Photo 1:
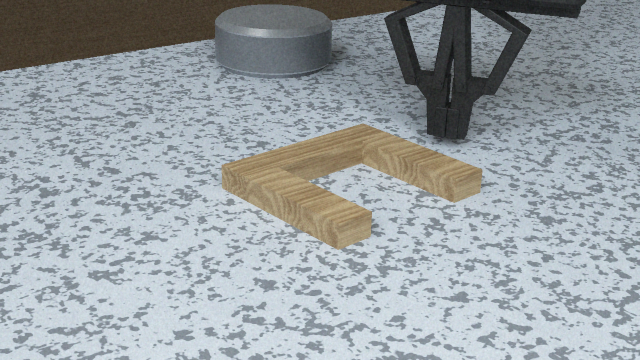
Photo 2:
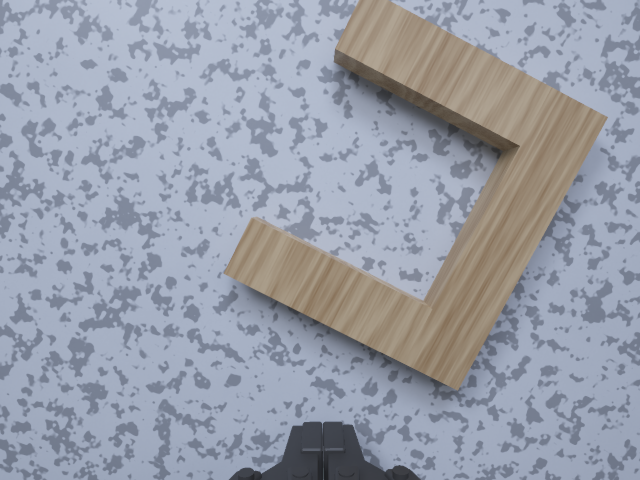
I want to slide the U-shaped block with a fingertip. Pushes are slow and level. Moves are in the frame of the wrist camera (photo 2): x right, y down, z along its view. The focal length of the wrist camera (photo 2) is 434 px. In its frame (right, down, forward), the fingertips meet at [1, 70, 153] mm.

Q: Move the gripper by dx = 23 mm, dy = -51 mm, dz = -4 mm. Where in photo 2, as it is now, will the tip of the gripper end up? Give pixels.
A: [388, 294]

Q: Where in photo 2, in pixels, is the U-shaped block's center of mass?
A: [431, 208]

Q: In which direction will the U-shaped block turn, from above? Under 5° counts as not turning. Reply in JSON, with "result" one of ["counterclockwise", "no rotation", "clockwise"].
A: {"result": "no rotation"}

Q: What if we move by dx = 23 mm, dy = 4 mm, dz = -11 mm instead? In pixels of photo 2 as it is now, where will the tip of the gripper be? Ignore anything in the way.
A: [392, 468]

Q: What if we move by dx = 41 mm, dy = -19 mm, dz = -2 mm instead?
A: [440, 386]
